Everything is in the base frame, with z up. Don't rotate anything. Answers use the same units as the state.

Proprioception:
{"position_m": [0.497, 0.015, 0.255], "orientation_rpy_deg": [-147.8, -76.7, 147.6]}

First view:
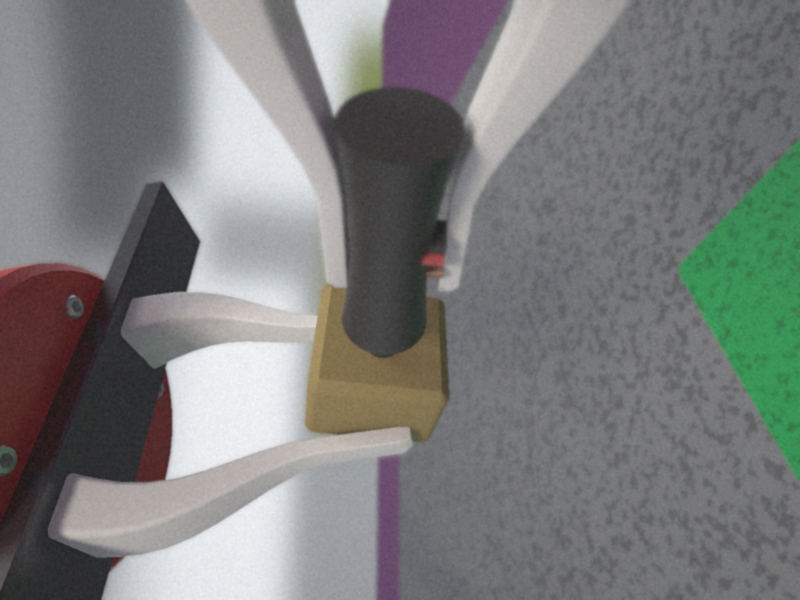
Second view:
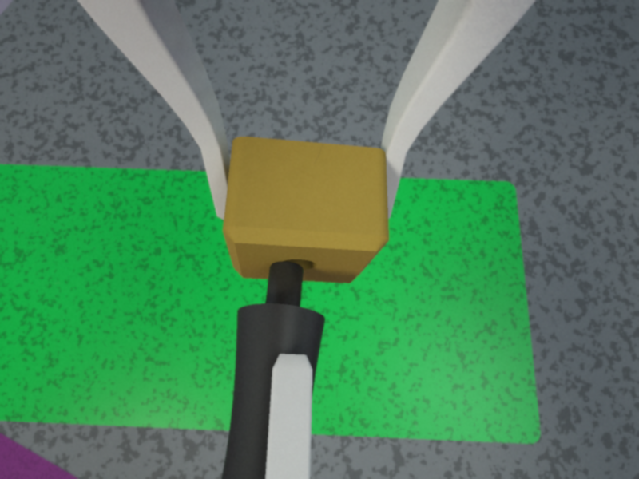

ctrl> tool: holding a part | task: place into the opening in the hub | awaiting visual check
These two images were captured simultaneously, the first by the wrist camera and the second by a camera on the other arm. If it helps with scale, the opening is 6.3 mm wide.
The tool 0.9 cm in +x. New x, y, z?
[0.506, 0.015, 0.255]
